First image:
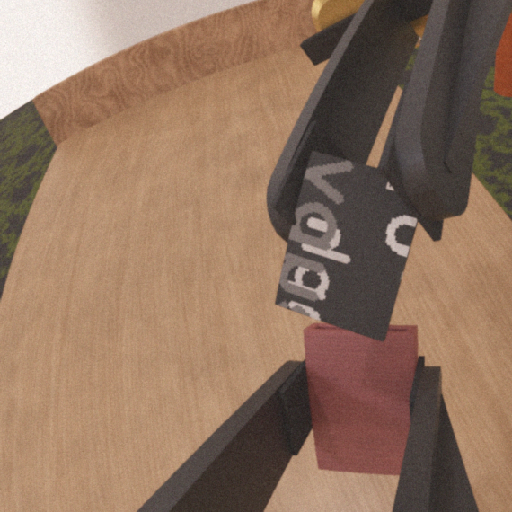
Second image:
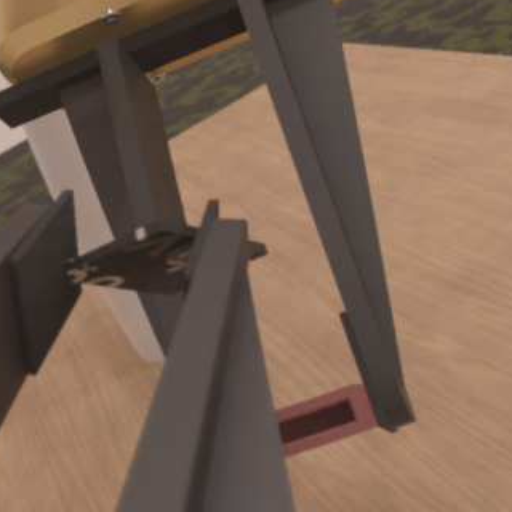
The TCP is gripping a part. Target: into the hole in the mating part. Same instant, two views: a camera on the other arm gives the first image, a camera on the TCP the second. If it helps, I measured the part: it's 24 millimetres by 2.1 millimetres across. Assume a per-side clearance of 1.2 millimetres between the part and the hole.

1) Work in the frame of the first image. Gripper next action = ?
Swing the part's rear end 15.3 deg to the left and 6.6 deg away from the viewer, pivoting on its leading end. Move the part 7.6 mm to the right and 32.7 mm away from the viewer. Then slide it straight in.
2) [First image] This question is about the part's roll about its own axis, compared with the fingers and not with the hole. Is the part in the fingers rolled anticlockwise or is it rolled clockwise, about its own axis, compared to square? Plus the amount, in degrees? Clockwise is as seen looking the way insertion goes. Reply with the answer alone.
anticlockwise, 20.9 deg
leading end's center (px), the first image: [328, 322]
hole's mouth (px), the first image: [360, 328]
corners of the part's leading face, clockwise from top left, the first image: [274, 304], [278, 302], [385, 339], [383, 342]
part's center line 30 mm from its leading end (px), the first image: [366, 175]
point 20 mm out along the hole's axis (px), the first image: [358, 257]
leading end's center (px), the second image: [216, 271]
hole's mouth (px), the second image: [287, 431]
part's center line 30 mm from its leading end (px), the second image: [113, 251]
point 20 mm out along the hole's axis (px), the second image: [262, 436]
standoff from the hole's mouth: 9.1 mm
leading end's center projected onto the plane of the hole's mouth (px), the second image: [229, 278]
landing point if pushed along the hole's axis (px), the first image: [331, 365]
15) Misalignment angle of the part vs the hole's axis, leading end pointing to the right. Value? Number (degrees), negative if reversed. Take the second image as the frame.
+16.3
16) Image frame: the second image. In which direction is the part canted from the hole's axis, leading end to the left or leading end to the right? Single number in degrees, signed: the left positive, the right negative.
-16.3
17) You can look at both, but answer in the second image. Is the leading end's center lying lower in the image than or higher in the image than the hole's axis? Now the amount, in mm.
higher, 31.3 mm
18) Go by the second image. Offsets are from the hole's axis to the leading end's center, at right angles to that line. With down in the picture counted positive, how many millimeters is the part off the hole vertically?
-31.3 mm
